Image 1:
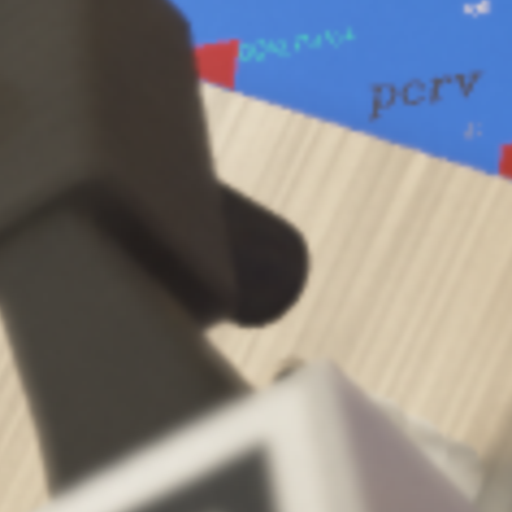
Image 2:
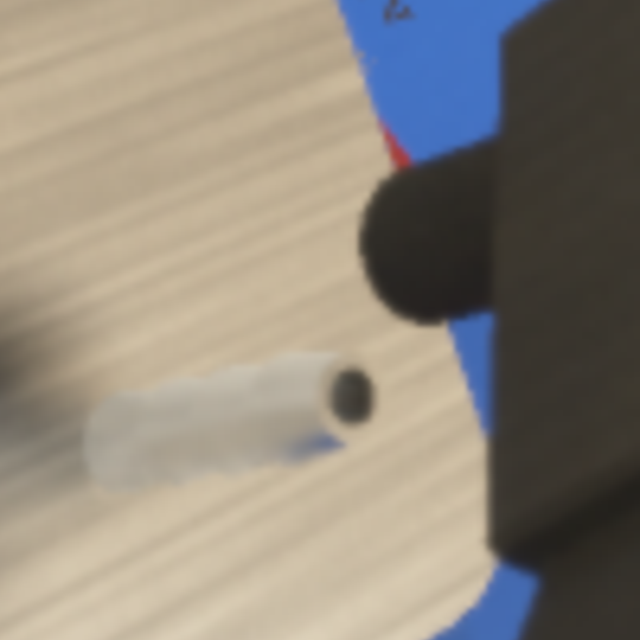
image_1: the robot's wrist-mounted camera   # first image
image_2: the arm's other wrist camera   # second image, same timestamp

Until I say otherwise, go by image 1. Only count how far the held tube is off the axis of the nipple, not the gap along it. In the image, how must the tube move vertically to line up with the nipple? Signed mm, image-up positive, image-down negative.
-6.4 mm

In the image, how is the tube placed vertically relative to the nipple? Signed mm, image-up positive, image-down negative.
+6.4 mm

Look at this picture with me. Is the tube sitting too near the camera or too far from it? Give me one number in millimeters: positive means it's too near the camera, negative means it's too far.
-6.3 mm

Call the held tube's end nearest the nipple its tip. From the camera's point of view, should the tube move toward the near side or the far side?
Toward the near side.

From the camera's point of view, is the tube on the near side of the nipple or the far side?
The far side.
